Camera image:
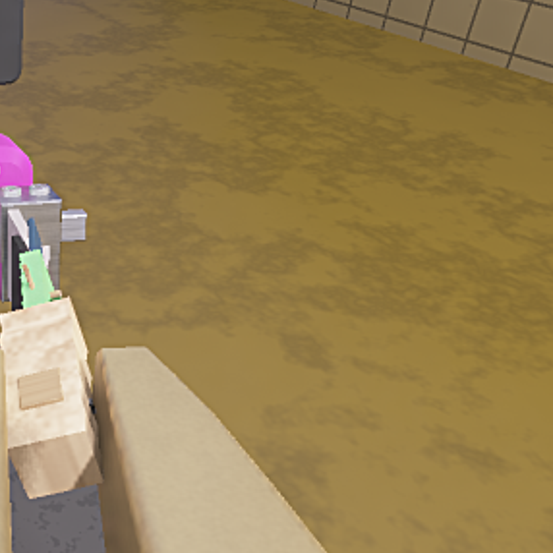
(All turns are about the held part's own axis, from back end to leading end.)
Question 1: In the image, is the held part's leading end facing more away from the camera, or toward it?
Away
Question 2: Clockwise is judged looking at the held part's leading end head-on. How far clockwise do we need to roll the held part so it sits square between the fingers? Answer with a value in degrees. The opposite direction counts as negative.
-18
